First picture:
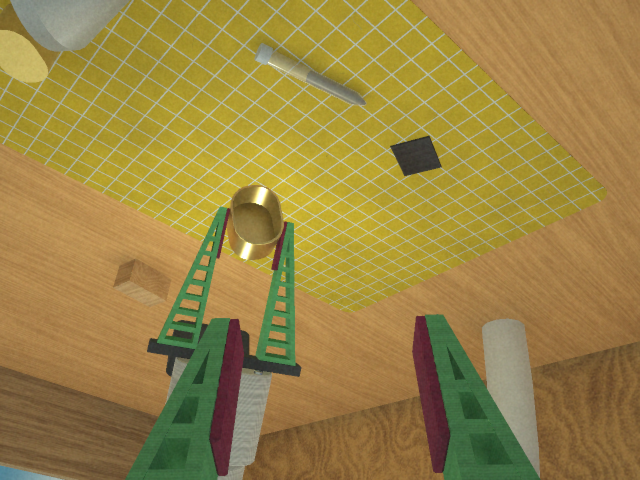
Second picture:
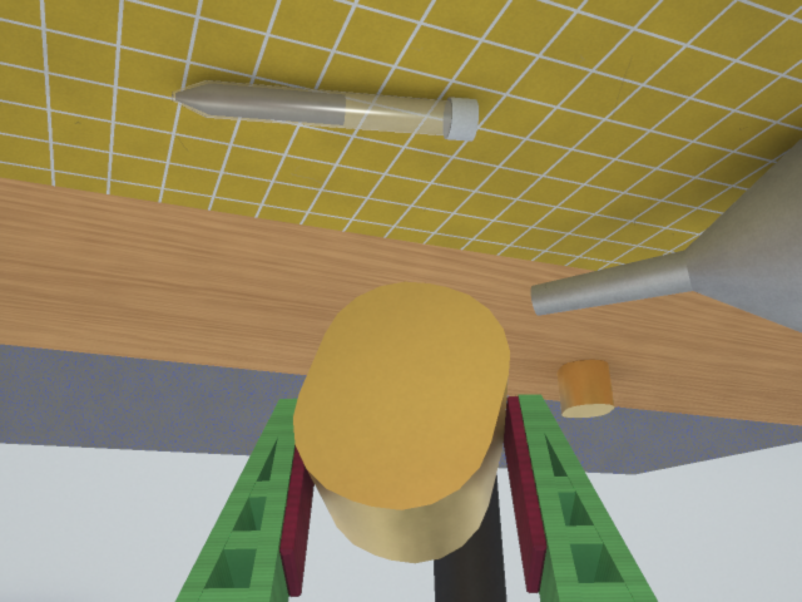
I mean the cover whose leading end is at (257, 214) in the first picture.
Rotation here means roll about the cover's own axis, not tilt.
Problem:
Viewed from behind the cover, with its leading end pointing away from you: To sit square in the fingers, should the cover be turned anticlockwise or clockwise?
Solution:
anticlockwise

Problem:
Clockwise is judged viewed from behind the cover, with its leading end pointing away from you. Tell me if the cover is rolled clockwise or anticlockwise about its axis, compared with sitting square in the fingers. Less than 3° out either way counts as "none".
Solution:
clockwise
